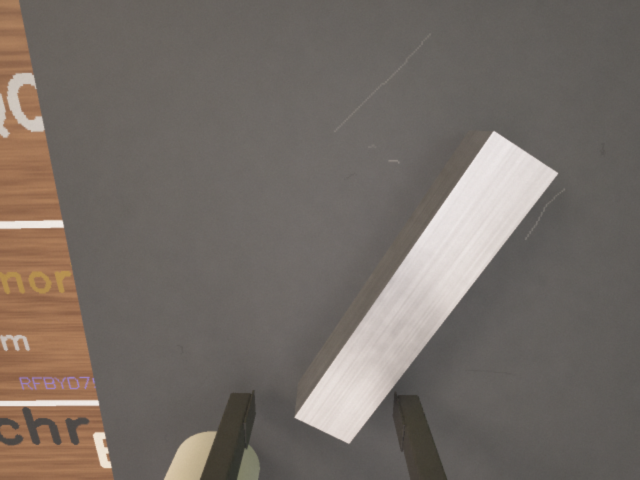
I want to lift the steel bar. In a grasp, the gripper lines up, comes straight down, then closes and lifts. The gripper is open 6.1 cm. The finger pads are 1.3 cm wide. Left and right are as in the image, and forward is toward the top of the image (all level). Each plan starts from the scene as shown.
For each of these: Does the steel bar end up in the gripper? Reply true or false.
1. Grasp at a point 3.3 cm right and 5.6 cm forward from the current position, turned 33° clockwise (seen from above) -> true
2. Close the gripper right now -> false
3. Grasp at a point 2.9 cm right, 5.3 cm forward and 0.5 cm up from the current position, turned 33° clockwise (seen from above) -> true
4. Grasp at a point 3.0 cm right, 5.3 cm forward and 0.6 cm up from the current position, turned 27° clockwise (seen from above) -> true
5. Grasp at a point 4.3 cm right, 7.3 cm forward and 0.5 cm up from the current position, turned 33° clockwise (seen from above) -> true
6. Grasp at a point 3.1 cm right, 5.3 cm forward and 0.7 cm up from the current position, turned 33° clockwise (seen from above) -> true
